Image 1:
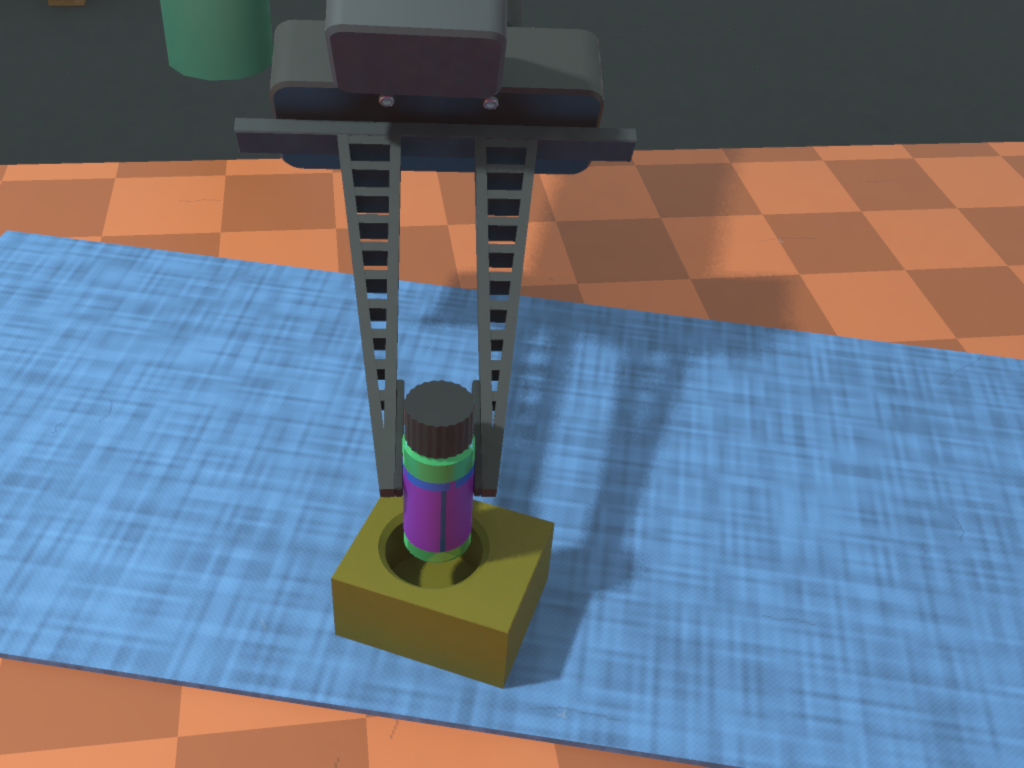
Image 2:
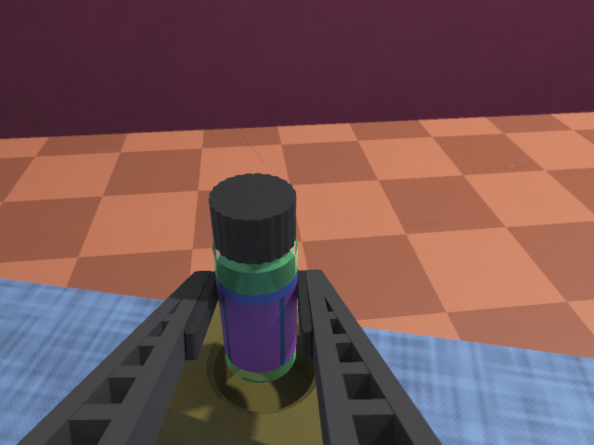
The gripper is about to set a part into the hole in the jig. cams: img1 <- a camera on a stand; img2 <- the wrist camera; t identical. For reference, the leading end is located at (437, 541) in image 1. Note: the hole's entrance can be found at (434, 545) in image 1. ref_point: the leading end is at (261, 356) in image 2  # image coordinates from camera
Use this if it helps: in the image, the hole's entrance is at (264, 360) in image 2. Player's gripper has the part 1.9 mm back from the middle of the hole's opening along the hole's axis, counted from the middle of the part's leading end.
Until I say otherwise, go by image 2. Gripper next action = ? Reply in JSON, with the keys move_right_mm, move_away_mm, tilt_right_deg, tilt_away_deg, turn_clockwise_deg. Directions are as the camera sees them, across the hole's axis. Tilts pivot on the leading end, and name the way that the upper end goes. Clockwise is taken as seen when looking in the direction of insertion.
{"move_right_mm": 1.0, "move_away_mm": -0.1, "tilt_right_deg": 0, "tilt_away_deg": 0, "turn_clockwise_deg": 0}
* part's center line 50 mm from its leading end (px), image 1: (439, 420)
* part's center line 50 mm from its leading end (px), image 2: (253, 218)
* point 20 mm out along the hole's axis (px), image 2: (262, 314)
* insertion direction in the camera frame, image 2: [-0.01, 0.81, 0.59]
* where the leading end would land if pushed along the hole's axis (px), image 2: (261, 360)
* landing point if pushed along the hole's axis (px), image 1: (437, 545)
